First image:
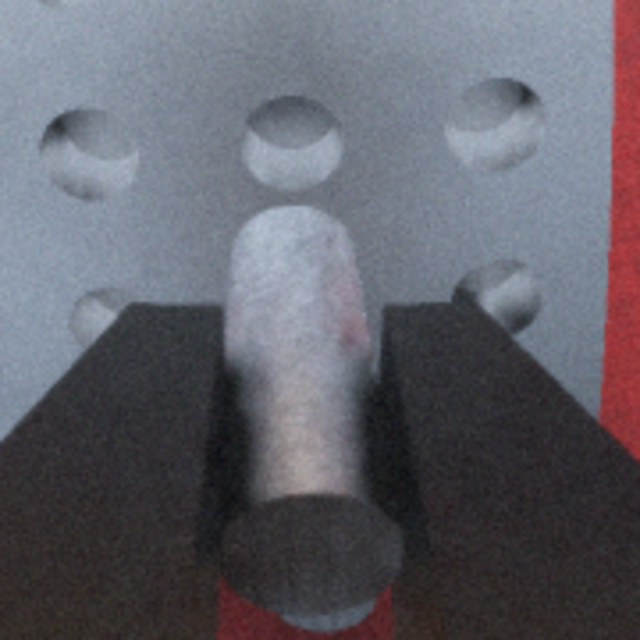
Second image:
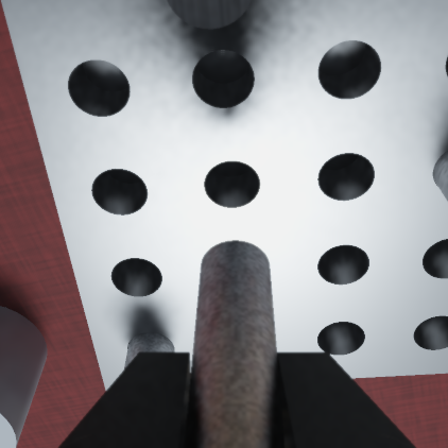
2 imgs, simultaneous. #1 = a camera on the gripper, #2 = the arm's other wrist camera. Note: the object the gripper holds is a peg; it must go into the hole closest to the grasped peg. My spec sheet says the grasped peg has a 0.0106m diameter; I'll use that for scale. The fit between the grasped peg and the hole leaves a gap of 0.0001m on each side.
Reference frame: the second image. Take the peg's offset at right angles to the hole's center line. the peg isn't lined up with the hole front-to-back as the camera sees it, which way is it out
forward, toward the camera
